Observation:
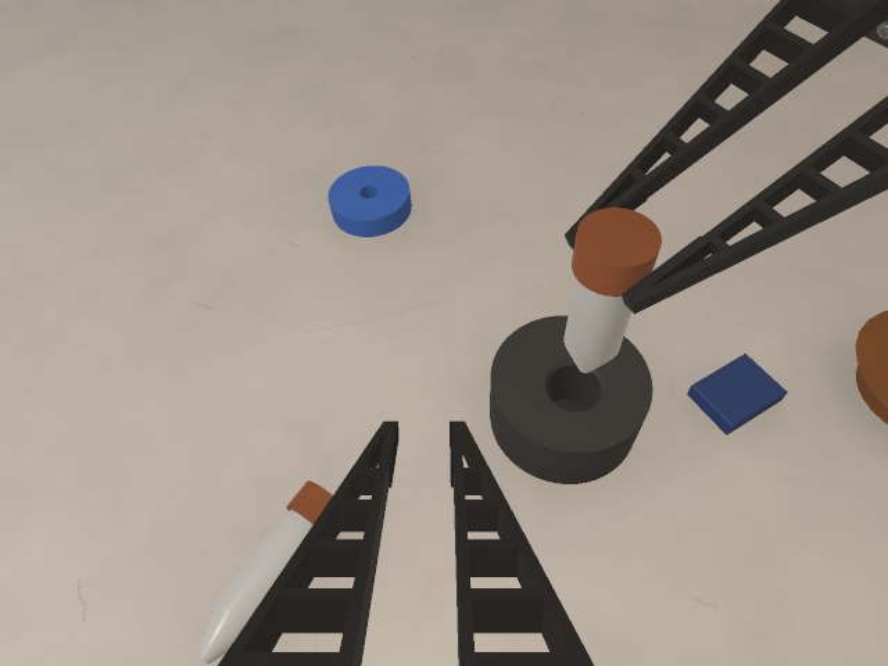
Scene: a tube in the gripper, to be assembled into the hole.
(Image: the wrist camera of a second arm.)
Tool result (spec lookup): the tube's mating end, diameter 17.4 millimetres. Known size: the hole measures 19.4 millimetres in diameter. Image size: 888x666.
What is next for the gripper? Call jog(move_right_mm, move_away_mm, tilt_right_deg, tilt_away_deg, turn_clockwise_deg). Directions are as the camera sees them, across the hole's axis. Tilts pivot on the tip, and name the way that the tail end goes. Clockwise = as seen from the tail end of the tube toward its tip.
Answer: jog(-1.9, 3.6, 0, 0, 0)
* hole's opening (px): (575, 385)
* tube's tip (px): (585, 367)
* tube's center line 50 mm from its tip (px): (610, 267)
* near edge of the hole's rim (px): (569, 408)
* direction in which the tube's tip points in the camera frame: [0.06, 0.58, 0.81]
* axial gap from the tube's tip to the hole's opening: 18.6 mm
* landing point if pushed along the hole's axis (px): (578, 395)
